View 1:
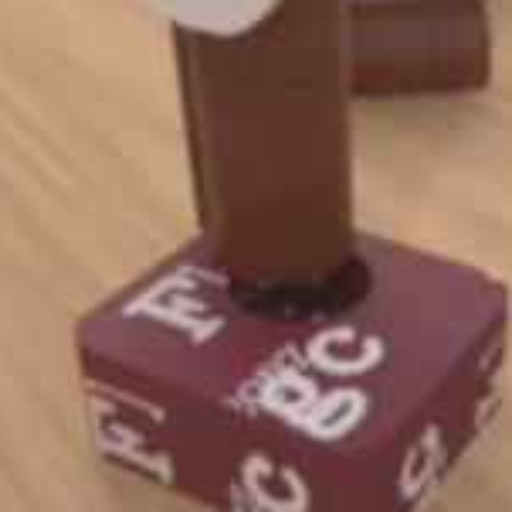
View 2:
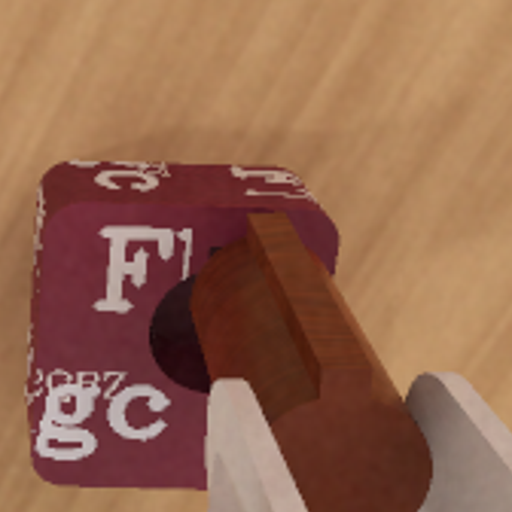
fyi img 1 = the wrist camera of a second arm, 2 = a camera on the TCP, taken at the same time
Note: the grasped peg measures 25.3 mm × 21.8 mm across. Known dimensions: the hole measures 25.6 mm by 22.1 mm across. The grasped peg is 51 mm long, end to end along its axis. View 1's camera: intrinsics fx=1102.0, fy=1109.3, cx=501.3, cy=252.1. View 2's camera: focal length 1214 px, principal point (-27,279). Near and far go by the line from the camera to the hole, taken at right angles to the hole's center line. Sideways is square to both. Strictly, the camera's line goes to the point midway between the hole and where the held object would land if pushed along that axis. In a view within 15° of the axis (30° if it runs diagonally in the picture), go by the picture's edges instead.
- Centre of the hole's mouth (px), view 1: (301,279)
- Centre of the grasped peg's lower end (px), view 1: (285,241)
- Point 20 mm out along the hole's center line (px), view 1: (296,163)
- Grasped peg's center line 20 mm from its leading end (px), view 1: (276,129)
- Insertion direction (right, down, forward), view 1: [-0.06, 0.84, 0.54]
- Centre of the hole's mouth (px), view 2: (218,332)
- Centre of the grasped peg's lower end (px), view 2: (261,299)
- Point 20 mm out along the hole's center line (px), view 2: (244,392)
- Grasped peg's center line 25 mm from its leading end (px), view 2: (293,374)
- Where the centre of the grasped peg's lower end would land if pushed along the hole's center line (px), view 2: (258,295)
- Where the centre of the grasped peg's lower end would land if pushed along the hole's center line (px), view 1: (286,250)
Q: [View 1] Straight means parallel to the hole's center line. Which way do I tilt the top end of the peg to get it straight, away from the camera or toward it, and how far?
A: Away from the camera, 2 degrees
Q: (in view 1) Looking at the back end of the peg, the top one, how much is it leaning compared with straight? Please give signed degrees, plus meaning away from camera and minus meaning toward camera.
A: -2°
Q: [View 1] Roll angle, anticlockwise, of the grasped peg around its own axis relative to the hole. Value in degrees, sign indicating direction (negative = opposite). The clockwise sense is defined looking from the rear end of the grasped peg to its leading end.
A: 4
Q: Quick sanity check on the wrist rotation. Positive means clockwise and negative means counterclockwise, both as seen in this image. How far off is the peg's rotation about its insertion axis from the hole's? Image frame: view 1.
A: -4°
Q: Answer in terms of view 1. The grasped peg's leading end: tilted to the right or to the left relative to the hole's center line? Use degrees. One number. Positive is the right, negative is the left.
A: 2
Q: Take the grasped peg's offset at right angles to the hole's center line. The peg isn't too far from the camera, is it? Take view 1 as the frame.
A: Yes, it is.
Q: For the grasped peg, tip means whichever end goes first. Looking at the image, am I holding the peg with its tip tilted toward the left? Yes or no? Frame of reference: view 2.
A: No
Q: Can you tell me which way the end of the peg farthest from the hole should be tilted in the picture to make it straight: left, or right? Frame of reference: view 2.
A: Right
